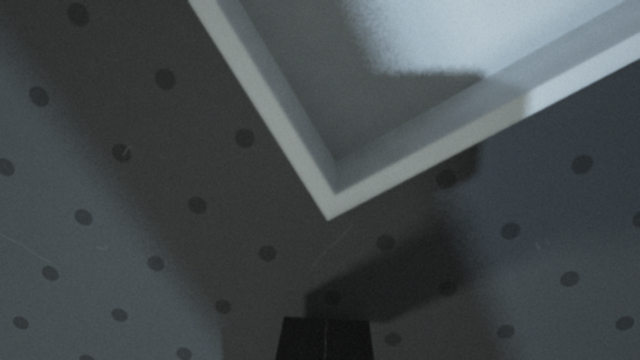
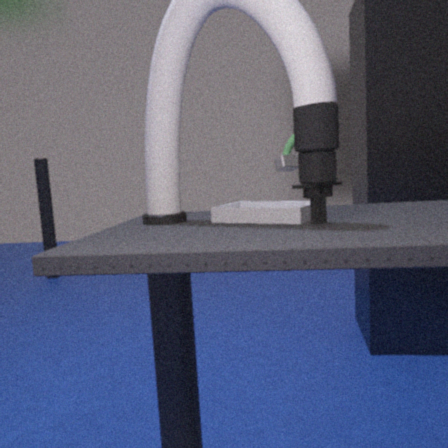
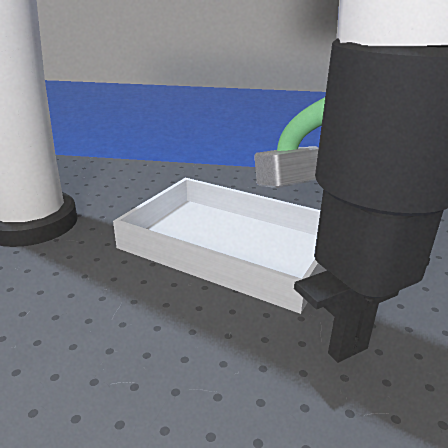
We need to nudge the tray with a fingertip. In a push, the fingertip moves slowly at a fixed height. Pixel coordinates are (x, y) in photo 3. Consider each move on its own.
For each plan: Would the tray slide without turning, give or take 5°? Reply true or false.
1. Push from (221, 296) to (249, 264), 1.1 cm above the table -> false
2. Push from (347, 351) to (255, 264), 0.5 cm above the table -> true
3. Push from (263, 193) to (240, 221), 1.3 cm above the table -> true
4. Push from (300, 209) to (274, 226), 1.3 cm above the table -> false
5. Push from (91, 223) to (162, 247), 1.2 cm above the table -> false
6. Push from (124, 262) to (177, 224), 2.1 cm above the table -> false
